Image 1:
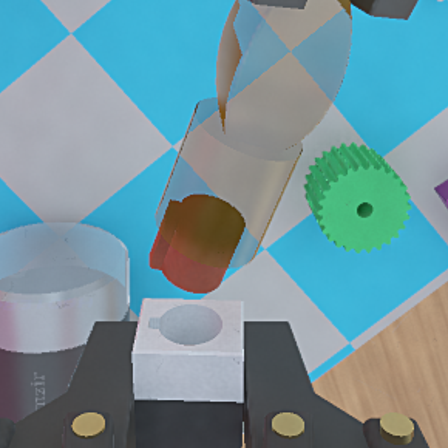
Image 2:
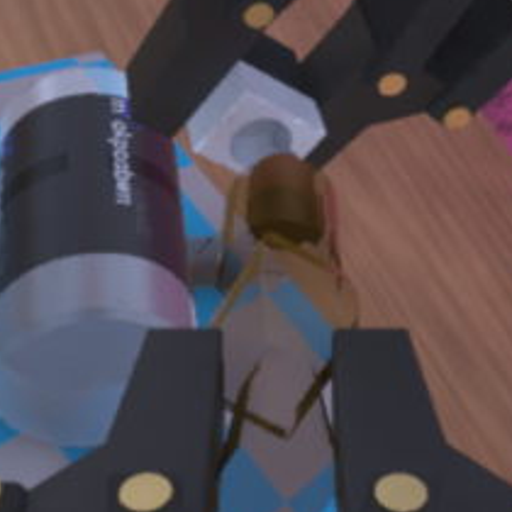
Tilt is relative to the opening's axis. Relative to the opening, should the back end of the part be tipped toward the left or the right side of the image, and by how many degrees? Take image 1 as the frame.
Toward the left side, 19 degrees

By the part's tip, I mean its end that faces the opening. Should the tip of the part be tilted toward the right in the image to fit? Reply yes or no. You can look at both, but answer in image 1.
yes

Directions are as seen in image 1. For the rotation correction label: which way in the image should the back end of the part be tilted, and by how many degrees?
Left, 19°

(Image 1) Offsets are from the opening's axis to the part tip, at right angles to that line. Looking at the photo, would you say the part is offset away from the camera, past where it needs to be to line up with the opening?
No

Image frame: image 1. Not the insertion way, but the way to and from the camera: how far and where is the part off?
1.8 mm too close to the camera

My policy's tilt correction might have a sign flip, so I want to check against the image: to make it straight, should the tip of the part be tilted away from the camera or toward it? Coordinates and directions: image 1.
The tip should be tilted toward the camera.

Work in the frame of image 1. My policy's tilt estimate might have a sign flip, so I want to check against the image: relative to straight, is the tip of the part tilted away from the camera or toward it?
The tip is tilted away from the camera.

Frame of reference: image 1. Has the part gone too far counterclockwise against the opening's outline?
Yes

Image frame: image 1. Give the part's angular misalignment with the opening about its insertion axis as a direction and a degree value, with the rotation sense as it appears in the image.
anticlockwise 8 deg
